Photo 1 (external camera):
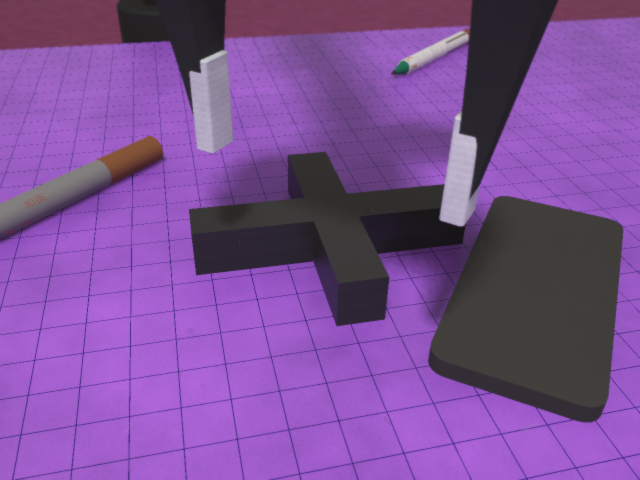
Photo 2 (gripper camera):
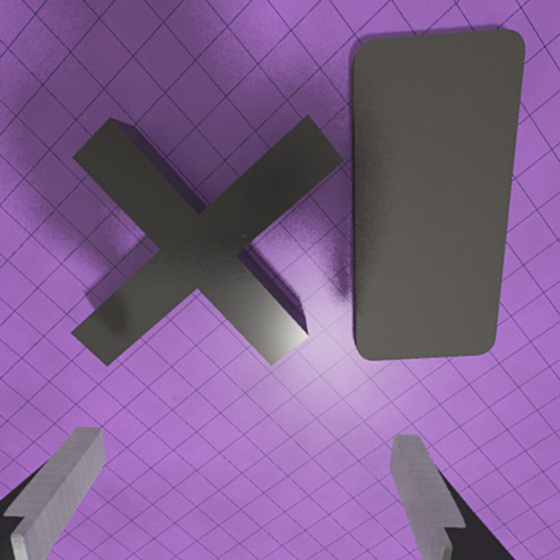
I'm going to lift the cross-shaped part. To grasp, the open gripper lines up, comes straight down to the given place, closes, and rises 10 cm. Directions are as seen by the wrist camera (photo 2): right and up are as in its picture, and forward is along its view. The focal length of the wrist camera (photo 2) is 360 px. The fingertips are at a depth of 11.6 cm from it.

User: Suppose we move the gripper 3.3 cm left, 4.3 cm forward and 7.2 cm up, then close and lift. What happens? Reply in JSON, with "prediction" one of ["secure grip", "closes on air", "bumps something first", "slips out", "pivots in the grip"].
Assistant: {"prediction": "secure grip"}

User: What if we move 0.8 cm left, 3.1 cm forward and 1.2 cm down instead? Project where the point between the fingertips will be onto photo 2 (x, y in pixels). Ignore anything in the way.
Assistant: [235, 441]

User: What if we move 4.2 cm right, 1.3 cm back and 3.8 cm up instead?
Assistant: [390, 335]

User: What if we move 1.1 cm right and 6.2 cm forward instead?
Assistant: [281, 389]

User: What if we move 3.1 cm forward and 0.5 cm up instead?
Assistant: [254, 400]

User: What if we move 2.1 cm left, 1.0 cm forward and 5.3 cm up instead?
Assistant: [190, 283]

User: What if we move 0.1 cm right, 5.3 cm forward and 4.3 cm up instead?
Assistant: [259, 302]

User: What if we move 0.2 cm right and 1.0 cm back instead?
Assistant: [249, 463]

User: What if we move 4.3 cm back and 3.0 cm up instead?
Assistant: [228, 401]
